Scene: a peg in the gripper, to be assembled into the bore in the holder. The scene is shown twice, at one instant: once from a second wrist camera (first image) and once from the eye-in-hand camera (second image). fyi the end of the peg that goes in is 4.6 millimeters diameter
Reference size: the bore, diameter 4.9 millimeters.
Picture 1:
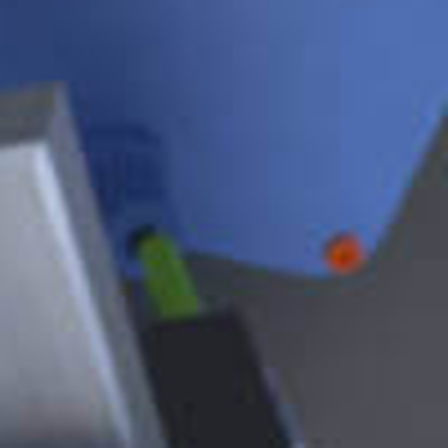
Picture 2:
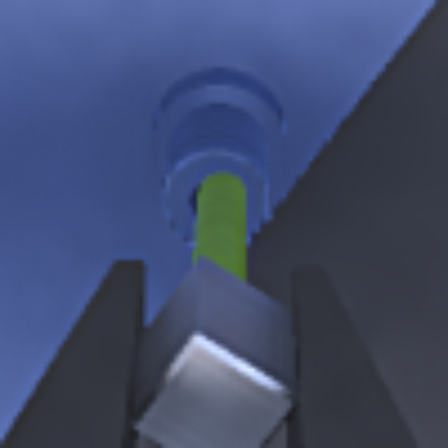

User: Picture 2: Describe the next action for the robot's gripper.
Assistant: Move the peg 0.6 mm left and 1.3 mm farther from the camera. Then guide it straight in.

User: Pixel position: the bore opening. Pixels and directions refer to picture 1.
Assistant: (143, 243)

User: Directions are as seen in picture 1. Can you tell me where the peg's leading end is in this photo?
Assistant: (156, 250)

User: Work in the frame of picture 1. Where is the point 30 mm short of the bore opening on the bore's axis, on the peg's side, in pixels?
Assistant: (197, 390)

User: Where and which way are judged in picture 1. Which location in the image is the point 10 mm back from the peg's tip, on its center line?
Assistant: (173, 294)

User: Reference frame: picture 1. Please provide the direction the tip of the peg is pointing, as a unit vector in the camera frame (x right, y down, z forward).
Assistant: [-0.28, -0.65, 0.71]

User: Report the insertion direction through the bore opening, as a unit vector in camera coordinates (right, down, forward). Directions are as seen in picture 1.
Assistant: [-0.28, -0.65, 0.71]

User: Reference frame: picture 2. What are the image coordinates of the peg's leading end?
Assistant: (222, 194)

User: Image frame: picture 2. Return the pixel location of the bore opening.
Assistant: (215, 201)

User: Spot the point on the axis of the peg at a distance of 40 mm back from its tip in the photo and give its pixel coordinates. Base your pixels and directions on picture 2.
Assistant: (214, 394)

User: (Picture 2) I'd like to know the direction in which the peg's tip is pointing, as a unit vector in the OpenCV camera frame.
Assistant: [-0.04, -0.49, 0.87]

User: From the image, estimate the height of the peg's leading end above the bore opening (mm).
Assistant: 1.4 mm

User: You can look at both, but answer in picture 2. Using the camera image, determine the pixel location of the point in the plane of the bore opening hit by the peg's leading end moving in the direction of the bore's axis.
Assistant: (222, 189)

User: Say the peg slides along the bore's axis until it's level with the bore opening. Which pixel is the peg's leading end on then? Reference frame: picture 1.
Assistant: (154, 244)

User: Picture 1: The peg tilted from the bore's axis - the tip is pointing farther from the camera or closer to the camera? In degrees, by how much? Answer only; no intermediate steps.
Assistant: 0.0°
